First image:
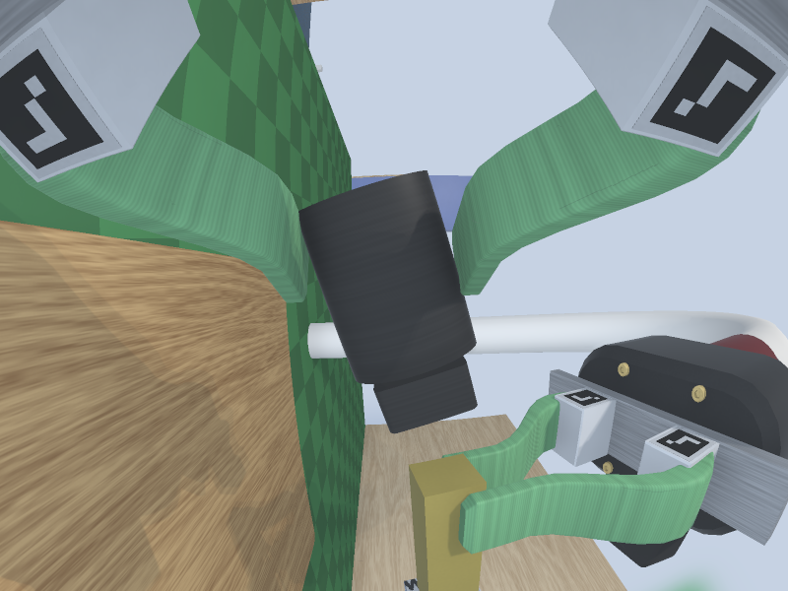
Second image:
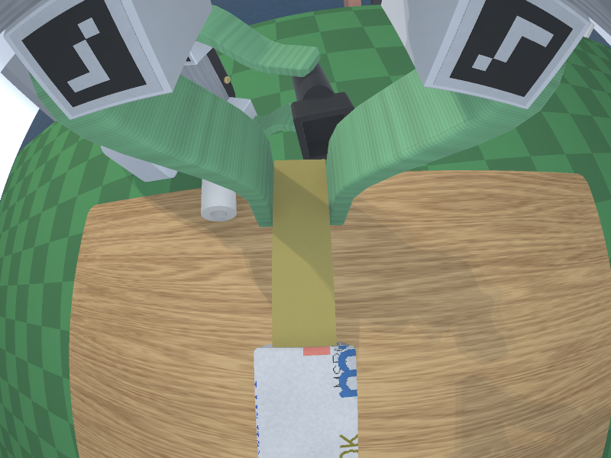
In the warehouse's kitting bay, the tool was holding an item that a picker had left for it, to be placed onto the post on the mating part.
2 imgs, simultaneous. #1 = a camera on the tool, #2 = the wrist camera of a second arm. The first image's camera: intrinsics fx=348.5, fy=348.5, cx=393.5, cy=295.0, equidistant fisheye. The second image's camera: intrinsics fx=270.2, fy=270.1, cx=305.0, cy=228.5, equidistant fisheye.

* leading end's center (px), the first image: (428, 400)
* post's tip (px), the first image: (445, 473)
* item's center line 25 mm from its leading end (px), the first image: (398, 307)
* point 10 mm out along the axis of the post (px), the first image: (444, 438)
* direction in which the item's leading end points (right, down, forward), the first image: [0.30, 0.93, 0.21]
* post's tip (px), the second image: (300, 173)
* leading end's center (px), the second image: (328, 136)
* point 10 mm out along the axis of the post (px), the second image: (299, 148)
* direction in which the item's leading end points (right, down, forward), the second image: [0.12, 0.80, -0.59]
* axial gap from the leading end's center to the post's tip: 16 mm
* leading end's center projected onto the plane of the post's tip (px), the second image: (331, 174)
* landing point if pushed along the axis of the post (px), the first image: (431, 454)
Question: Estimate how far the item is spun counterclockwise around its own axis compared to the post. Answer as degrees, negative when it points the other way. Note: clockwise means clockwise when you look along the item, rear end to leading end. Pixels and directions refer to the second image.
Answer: -10
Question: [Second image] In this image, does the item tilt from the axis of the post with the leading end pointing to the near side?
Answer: yes
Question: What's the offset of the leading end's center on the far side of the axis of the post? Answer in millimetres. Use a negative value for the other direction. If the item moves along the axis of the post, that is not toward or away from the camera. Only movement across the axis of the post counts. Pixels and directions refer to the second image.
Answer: 1
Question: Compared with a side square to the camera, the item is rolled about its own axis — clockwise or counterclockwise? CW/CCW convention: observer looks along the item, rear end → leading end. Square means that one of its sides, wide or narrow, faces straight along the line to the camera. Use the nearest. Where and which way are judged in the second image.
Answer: counterclockwise
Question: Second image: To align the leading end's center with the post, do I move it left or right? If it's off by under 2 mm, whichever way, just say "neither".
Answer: left
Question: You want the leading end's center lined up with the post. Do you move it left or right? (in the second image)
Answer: left
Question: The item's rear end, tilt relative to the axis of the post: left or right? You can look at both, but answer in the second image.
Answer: left
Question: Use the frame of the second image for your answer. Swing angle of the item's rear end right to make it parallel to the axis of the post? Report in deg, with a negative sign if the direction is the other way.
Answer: 6
